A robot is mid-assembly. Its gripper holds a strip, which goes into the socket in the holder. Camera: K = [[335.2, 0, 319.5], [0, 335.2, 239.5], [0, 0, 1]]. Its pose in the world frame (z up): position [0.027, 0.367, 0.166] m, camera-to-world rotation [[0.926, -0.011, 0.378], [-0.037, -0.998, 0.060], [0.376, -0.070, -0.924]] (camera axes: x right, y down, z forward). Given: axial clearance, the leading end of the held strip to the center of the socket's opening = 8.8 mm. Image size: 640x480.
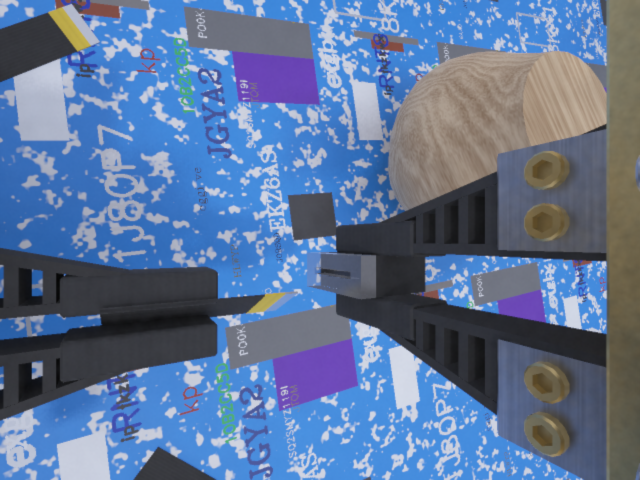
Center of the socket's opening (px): [330, 273]
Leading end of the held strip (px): [285, 301]
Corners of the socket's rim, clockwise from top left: [314, 267], [350, 272], [350, 279], [314, 273]
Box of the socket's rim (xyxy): [314, 267, 350, 279]
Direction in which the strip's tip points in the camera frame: [0.86, 0.00, 0.52]
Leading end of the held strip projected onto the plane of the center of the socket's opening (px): [310, 298]
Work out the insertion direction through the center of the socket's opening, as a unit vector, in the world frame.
[0.99, 0.00, -0.16]
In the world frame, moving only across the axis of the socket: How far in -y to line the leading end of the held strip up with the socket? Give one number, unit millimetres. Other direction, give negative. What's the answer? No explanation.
-8.5
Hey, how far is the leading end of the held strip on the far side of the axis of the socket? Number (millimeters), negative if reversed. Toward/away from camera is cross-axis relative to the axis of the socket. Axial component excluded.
13.2
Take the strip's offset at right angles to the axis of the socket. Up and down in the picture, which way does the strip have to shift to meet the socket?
Up
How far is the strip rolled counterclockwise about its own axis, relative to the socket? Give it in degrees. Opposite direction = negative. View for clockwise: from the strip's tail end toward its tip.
26
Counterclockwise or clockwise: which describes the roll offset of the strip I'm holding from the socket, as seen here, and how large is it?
Counterclockwise, 26°.
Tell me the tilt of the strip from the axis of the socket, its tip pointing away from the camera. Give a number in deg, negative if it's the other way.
0
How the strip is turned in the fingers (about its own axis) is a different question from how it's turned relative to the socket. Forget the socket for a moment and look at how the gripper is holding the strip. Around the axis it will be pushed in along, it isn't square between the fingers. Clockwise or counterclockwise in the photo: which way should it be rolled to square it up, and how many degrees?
clockwise, 27 degrees
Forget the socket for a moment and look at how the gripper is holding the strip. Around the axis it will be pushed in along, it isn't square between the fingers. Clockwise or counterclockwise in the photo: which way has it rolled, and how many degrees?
counterclockwise, 27 degrees
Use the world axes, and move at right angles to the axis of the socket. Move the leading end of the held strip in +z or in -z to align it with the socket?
+z
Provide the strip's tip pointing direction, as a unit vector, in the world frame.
[0.99, 0.00, -0.16]
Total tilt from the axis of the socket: 0°
